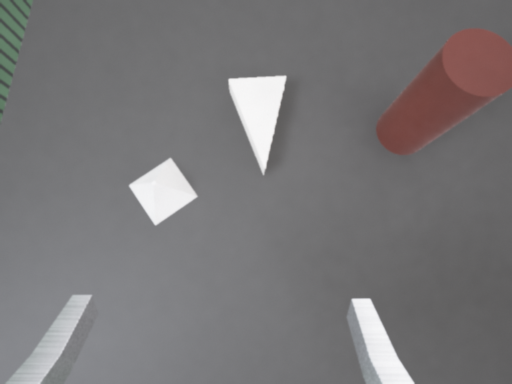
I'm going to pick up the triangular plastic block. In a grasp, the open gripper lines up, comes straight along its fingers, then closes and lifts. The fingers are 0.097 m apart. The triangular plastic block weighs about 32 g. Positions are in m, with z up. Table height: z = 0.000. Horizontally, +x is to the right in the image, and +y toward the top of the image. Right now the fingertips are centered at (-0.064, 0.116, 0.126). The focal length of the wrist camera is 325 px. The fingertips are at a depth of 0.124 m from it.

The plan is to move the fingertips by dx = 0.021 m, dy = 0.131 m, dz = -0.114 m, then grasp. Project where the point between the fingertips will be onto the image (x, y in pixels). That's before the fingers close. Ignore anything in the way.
(263, 118)

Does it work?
Yes.
